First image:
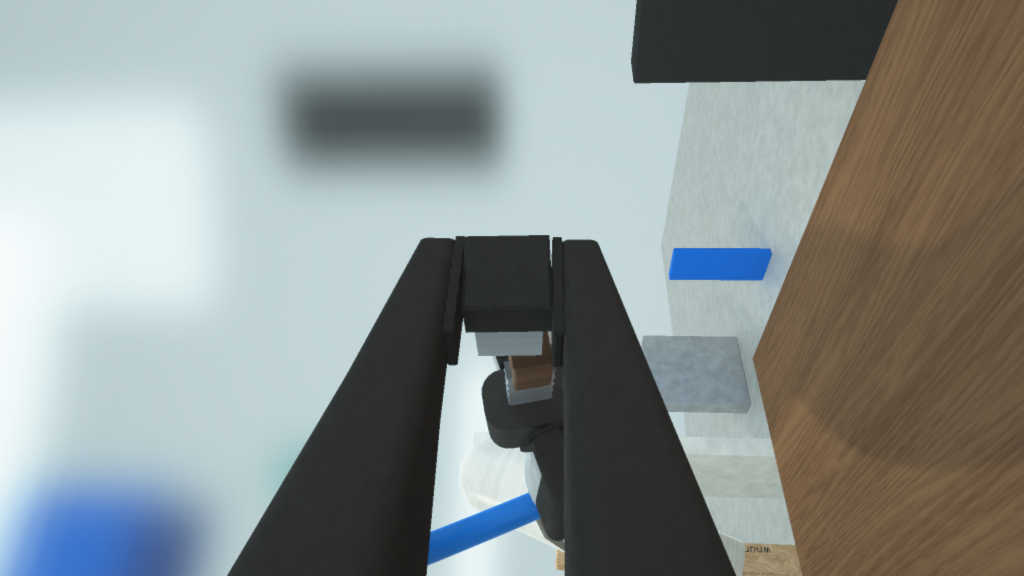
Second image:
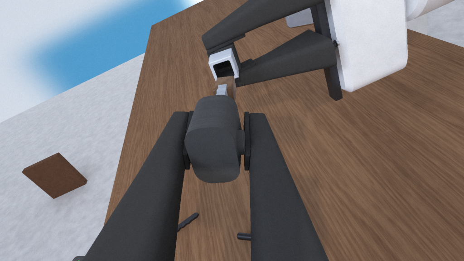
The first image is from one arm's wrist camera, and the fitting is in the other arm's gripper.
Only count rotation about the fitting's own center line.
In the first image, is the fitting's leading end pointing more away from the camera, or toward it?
toward
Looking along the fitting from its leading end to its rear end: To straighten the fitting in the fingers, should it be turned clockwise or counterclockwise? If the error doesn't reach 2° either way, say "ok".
counterclockwise
